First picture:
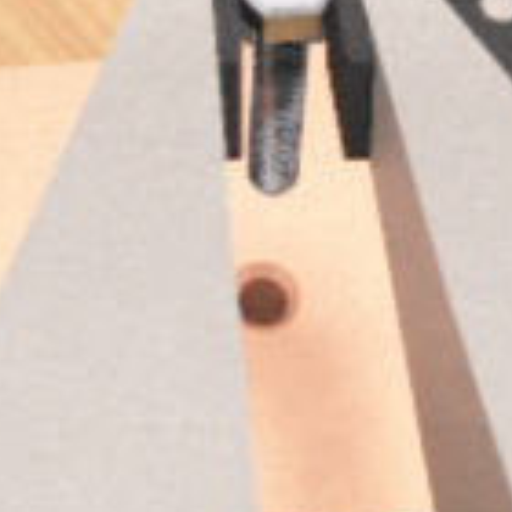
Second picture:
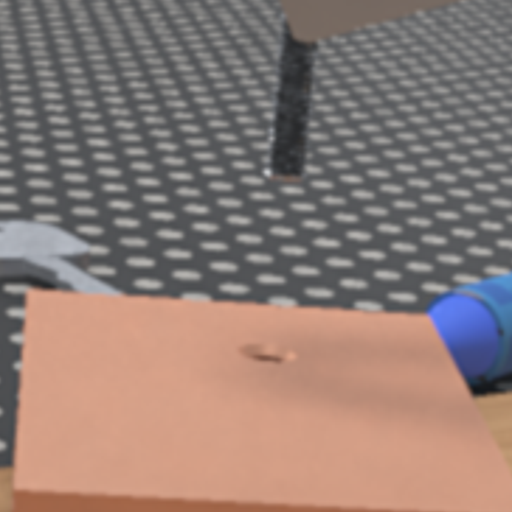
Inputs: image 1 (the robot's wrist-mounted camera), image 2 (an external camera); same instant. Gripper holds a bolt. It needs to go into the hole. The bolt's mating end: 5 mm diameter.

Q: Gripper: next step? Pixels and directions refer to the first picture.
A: It's lined up and straight, so guide it straight in.
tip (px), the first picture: x=272, y=174
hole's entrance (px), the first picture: x=262, y=295
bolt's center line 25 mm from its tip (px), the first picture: x=283, y=10
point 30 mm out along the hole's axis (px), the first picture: x=275, y=126
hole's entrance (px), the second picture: x=268, y=352
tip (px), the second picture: x=285, y=176
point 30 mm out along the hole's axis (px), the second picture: x=291, y=112
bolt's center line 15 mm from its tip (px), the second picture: x=297, y=53
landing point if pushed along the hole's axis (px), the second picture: x=268, y=352
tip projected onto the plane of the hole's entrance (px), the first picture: x=263, y=295
